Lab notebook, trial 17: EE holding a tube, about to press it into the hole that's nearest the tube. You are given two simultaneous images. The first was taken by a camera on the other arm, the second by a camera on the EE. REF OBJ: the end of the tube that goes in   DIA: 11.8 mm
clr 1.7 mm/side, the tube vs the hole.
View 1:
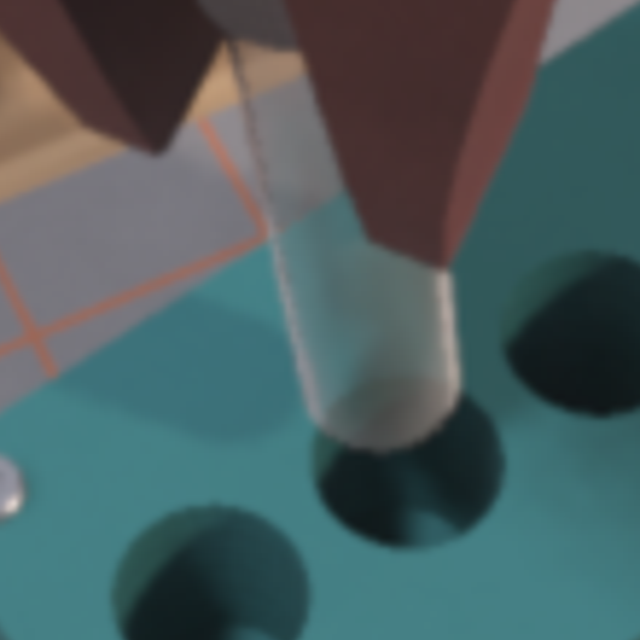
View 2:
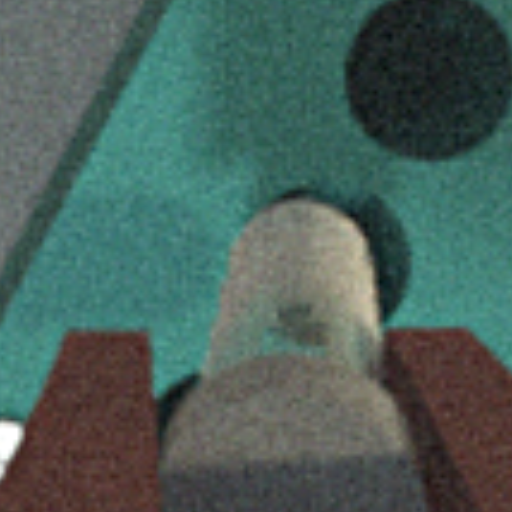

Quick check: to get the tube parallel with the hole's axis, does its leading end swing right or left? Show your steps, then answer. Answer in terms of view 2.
Leading end at (299, 268)
50 mm back along its center line: (288, 477)
If it were straight, that would be at (393, 467)
The difference has a component of 103.8 px left
At about 18.35 px/mm, that's 103.8 / 18.35 = 5.7 mm
Its tail end leans asin(5.7 / 50) = 7° that way, so its leading end points right
=> Left
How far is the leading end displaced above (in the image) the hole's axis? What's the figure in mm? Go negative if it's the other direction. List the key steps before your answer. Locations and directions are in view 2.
Leading end at (299, 268), hole at (326, 265)
Gap along the axis ≈ 7.3 mm
Pushed straight in, it lands at (291, 250)
Its miss has a component of 16.1 px toward the top of the picture
Scale that way ≈ 11.1 px/mm
Offset = 16.1 / 11.1 = 1.5 mm
=> +1.5
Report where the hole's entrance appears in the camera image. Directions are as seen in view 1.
(407, 460)
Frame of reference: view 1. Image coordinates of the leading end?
(381, 387)
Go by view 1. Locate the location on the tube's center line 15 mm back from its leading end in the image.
(365, 281)
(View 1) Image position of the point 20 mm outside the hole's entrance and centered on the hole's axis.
(419, 337)
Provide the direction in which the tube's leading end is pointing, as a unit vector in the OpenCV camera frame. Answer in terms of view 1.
[0.15, 0.47, 0.87]
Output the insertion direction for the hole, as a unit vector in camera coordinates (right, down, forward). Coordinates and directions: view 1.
[0.04, 0.43, 0.90]
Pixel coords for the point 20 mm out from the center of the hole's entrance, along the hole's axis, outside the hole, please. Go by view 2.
(357, 322)
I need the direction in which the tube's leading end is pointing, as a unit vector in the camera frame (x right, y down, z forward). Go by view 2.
[0.11, -0.12, 0.99]
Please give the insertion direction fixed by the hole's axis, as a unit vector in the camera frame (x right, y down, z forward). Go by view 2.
[0.00, -0.11, 0.99]
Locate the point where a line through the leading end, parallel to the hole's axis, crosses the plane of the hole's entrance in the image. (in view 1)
(378, 430)
